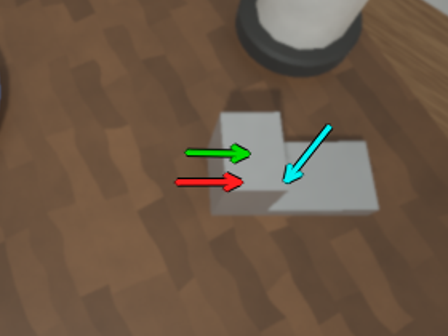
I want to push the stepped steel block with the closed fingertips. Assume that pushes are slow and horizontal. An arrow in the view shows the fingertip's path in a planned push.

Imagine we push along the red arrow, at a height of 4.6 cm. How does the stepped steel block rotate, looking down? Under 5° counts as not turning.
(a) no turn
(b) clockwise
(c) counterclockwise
c

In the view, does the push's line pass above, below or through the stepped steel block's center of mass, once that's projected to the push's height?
Below it

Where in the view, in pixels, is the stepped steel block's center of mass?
[267, 171]

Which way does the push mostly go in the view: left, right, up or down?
right

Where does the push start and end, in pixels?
From [178, 182] to [239, 182]
